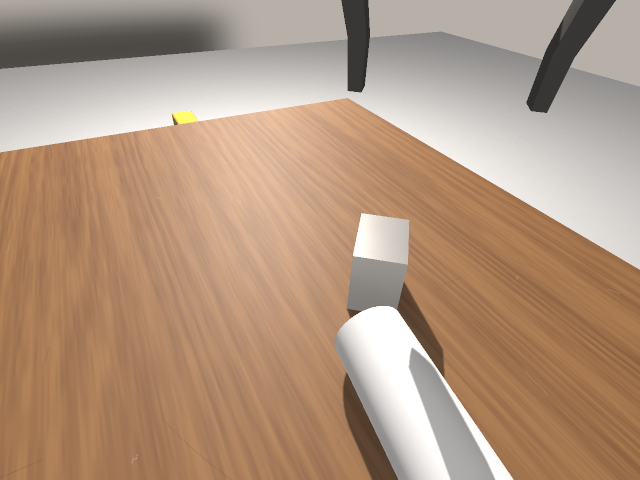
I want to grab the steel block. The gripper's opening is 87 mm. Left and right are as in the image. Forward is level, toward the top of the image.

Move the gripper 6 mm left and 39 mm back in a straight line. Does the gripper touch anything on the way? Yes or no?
No
